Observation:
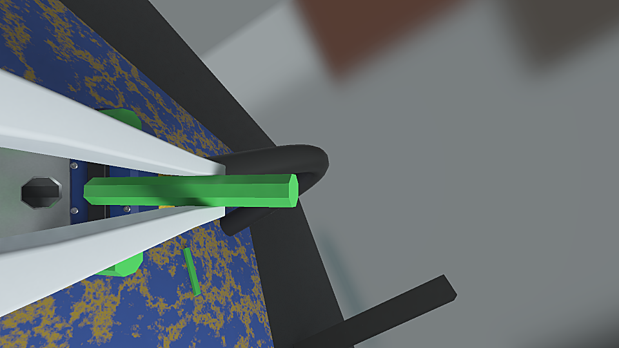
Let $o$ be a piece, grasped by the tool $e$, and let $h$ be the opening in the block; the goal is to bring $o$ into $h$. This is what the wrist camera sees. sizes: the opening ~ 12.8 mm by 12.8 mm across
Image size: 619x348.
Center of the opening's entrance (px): (42, 192)
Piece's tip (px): (98, 191)
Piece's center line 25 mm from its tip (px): (144, 190)
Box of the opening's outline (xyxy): [22, 177, 60, 207]
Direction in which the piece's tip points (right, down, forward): [-0.97, 0.02, 0.23]
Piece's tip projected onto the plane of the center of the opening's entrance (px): (64, 191)
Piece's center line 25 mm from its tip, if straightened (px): (145, 190)
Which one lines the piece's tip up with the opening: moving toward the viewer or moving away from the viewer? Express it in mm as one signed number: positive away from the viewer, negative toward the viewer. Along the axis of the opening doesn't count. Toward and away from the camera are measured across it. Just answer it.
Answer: -8.0
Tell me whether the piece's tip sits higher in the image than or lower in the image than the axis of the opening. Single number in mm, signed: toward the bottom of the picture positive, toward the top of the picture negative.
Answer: -0.4
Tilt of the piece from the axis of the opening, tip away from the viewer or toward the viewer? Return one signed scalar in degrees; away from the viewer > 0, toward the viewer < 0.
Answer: 0
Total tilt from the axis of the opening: 0°
